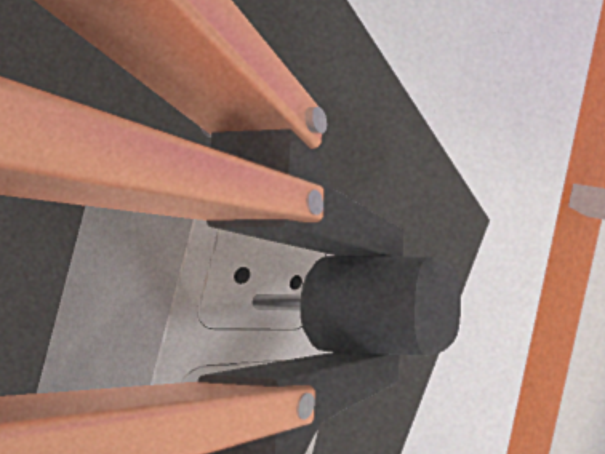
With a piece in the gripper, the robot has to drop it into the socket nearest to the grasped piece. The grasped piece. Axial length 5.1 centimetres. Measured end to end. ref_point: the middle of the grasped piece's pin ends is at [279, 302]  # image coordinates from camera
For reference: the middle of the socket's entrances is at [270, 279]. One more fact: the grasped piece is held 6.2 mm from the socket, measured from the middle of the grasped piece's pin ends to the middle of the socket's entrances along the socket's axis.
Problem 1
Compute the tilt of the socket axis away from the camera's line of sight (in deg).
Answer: 41.8
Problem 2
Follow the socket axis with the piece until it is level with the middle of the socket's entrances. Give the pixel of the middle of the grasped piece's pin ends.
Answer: [264, 297]
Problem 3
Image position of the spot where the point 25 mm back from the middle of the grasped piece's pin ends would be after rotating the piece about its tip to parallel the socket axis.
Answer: [345, 324]
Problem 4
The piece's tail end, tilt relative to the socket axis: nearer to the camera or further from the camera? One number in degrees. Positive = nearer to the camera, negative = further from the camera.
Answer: -9.3
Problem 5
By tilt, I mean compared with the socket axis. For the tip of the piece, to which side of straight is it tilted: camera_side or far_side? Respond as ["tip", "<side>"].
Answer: ["tip", "camera_side"]
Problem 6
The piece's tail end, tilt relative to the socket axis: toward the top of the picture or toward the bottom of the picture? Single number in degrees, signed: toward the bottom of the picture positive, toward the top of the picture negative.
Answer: -14.8
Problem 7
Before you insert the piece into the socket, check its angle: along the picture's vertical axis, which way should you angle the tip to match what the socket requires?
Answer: Up
